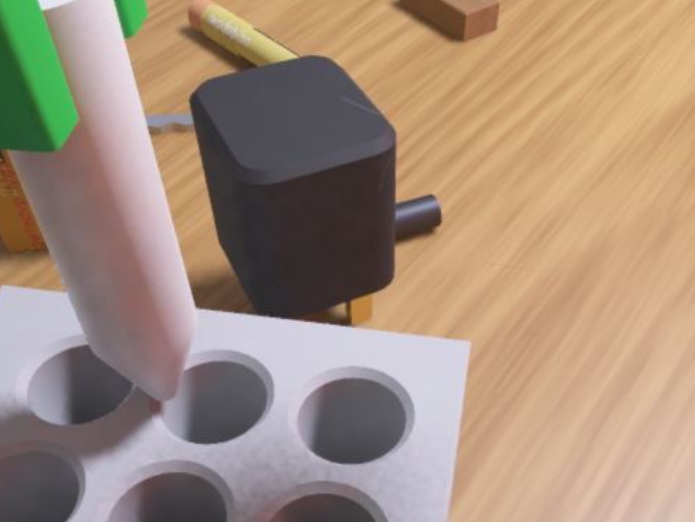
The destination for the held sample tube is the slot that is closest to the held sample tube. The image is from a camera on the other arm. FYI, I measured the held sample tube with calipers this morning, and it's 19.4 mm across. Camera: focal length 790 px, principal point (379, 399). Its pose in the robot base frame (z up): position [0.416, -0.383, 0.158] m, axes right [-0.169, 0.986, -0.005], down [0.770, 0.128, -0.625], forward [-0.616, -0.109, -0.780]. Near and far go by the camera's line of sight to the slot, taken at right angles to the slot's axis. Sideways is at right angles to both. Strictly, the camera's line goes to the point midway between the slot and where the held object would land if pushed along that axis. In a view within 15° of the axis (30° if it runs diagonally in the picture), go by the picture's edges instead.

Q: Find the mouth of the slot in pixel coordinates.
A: (212, 395)
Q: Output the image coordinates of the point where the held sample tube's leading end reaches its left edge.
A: (152, 395)
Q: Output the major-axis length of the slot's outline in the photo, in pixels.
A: 110 px
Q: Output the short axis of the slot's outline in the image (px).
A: 82 px
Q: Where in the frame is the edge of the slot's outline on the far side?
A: (199, 358)
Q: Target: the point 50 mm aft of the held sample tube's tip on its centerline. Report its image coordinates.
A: (88, 167)
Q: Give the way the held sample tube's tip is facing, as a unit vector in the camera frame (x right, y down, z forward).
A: [0.02, 0.66, 0.75]
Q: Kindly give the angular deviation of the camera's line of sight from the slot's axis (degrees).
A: 40.6°
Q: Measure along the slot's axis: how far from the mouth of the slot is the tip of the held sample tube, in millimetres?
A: 0.3 mm
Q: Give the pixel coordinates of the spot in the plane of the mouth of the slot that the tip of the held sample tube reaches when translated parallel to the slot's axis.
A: (165, 392)
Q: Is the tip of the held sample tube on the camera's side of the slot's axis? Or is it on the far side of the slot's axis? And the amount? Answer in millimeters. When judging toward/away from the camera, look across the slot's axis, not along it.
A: far side, 4.0 mm
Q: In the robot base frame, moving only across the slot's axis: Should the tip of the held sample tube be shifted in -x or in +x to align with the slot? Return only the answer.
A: -x
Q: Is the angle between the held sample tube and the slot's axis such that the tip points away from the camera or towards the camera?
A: towards
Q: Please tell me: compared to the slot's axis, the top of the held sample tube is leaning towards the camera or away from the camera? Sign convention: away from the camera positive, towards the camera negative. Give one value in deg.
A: 2.7
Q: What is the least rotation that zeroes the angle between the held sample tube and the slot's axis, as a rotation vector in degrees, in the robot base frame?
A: [-1, 2, 0]
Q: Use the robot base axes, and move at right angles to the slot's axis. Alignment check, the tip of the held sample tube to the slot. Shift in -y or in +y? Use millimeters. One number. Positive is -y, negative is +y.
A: -9.3
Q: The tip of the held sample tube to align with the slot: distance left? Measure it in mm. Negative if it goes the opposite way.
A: -8.4
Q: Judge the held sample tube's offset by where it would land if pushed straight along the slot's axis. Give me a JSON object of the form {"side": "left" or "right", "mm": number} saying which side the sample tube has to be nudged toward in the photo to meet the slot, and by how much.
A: {"side": "right", "mm": 8.4}
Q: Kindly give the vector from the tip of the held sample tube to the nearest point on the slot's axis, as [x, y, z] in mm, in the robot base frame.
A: [-0.9, 9.3, 0.0]
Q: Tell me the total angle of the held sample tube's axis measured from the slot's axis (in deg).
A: 2.7°
